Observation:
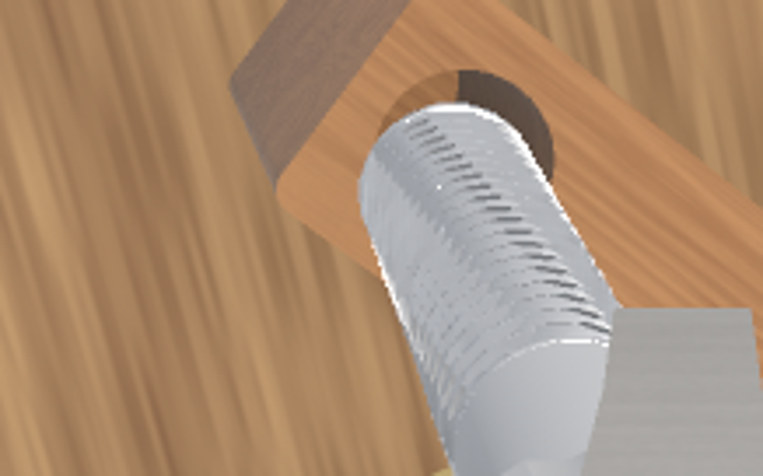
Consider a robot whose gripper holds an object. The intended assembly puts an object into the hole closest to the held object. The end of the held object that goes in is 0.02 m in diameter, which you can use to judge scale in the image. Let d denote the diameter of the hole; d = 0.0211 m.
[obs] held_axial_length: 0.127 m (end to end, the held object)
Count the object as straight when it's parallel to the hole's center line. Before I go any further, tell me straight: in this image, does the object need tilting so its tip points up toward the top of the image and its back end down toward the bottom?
No
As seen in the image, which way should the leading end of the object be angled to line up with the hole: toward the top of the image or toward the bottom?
bottom
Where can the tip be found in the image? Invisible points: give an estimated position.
(447, 187)
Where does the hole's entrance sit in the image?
(464, 161)
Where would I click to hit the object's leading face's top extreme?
(447, 107)
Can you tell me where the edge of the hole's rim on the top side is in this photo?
(462, 69)
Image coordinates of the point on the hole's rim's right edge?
(554, 158)
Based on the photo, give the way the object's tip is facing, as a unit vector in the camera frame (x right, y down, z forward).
[-0.24, -0.44, 0.86]
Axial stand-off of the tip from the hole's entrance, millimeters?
Hard to tell when looking along the axis: probably 2 to 30 mm. A side view would help.
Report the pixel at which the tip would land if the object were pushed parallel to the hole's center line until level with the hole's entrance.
(428, 165)
